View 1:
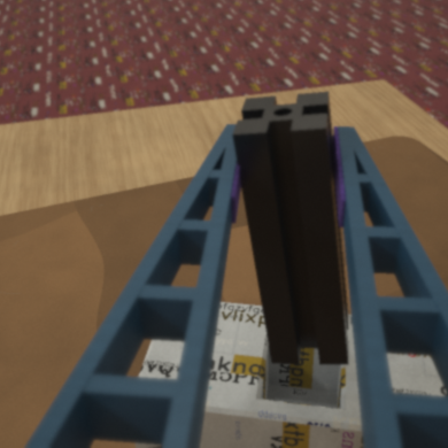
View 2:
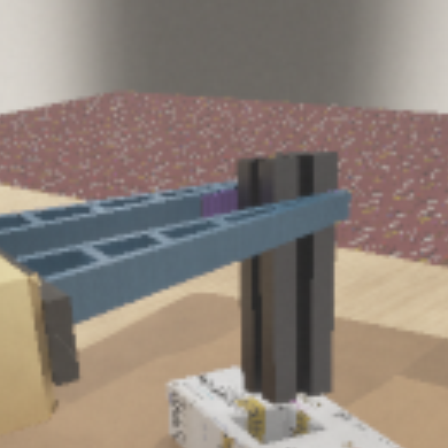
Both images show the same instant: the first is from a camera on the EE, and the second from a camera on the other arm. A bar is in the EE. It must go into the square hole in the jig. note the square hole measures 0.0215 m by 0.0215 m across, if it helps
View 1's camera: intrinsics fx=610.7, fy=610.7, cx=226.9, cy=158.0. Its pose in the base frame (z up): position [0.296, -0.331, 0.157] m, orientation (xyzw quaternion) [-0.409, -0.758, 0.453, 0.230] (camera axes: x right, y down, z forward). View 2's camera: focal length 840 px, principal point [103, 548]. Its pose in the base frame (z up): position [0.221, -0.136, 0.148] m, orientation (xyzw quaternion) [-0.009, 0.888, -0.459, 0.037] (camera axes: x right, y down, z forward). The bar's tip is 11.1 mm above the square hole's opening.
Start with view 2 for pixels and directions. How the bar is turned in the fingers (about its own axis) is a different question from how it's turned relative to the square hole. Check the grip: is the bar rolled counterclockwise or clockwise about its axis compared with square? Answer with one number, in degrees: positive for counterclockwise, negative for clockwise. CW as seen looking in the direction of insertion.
-4
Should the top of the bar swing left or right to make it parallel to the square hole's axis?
Right
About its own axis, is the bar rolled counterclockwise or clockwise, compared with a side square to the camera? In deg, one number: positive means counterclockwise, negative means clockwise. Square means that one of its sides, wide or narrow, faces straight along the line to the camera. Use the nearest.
+32
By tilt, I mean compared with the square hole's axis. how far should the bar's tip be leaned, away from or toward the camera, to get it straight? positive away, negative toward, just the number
+7°
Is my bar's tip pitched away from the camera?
No.
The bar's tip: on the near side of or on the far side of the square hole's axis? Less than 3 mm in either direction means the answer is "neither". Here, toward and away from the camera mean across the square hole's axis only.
neither
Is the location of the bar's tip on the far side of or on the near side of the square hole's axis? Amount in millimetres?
1 mm to the near side
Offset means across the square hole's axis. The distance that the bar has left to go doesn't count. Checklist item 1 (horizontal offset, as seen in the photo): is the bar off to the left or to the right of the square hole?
Right
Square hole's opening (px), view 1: [302, 369]
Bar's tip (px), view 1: [311, 336]
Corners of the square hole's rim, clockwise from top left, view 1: [268, 337], [341, 345], [341, 405], [260, 396]
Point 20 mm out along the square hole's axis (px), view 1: [305, 316]
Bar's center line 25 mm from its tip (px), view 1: [302, 263]
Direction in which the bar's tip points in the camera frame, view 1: [0.16, 0.88, 0.45]
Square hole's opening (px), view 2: [275, 421]
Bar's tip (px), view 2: [286, 391]
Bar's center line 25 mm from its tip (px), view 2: [286, 310]
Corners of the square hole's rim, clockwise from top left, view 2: [230, 415], [286, 402], [322, 428], [263, 443]
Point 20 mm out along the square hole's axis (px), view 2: [279, 363]
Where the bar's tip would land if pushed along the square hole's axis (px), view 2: [283, 422]
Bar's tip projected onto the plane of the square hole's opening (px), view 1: [309, 365]
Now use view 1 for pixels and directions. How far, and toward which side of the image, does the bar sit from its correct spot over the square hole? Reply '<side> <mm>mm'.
right 2mm
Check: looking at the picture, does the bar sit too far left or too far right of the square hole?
Too far right
